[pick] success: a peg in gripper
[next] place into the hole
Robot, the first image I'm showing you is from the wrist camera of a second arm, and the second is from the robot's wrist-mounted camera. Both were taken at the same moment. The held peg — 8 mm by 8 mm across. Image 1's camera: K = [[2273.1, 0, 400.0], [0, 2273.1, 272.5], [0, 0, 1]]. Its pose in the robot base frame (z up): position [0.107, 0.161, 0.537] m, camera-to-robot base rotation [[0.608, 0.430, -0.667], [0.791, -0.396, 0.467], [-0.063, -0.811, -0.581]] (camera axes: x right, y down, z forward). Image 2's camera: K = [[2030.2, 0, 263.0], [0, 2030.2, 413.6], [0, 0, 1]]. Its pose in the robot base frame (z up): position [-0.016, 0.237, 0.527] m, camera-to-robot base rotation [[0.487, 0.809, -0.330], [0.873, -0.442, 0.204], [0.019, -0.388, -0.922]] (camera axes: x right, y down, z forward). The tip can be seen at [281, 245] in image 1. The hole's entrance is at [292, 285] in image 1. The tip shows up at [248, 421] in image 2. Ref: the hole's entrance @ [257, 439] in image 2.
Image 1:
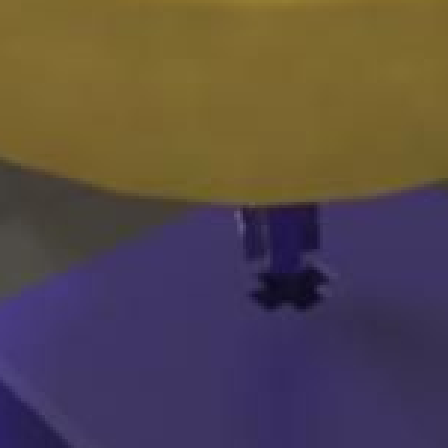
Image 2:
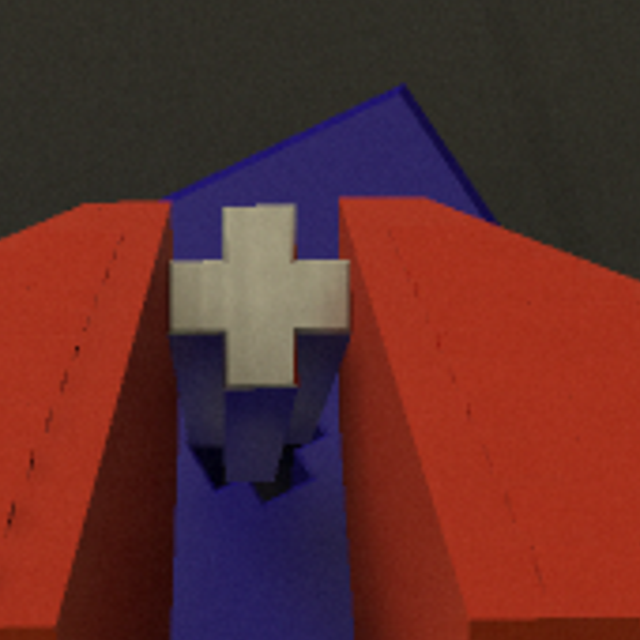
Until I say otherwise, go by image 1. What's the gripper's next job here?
Tilt the peg's rear end 16 deg further from the camera, pivoting on its tip. Roll it 28 deg anticlockwise, as seen from its rear end. Shift the peg 1 mm to the right and 1 mm further from the camera. Then slide it straight in.
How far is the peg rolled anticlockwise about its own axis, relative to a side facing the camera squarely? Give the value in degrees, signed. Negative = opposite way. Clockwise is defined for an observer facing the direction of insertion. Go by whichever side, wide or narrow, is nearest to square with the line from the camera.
4
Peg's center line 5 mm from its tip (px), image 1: [278, 214]
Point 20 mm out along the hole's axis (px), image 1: [274, 126]
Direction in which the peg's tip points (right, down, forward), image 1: [0.02, 0.62, 0.78]
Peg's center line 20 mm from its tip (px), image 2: [252, 381]
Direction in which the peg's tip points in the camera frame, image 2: [-0.02, 0.12, 0.99]
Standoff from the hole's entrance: 6 mm
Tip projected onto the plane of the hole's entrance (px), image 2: [247, 456]
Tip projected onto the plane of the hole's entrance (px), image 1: [287, 293]
